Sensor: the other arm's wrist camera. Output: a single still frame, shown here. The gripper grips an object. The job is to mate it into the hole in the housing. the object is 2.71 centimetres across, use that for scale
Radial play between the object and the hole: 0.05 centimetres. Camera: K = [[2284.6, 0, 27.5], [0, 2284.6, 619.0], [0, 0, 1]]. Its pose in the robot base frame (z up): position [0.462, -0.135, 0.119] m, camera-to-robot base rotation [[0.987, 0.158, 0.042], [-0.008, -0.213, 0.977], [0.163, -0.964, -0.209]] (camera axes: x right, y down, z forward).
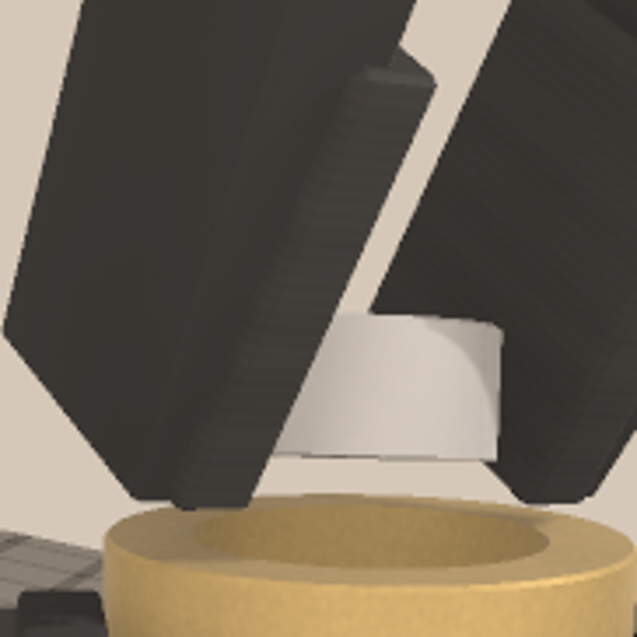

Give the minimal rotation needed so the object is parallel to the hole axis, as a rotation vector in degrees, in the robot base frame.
[9, -2, 1]
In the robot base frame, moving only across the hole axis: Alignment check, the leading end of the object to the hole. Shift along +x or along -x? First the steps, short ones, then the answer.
Move right ≈ 3.8 mm, along [0.98, -0.15, 0.16]
Move farther from the camera ≈ -0.7 mm, along [0.14, 0.99, 0.02]
x: 3.8 × 0.98 + -0.7 × 0.14 = 3.6 mm
Answer: +x
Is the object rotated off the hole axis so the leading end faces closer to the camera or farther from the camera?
Closer
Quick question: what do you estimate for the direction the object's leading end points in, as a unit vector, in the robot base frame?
[0.14, -0.15, -0.98]
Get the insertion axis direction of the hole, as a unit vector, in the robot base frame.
[0.16, 0.00, -0.99]
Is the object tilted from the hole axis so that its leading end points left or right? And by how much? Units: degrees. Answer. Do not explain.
0 deg
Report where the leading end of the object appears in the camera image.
x=320, y=456
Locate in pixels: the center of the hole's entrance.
x=367, y=535
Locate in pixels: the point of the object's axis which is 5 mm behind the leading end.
x=322, y=392
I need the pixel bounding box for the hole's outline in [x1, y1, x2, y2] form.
[188, 506, 549, 569]
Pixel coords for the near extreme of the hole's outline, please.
x=368, y=569
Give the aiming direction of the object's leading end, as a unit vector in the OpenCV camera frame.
[-0.03, 1.00, 0.06]
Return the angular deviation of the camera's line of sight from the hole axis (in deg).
80 deg
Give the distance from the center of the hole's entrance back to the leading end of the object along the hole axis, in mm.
6.1 mm
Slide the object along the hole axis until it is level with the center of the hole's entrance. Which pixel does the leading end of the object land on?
x=318, y=532
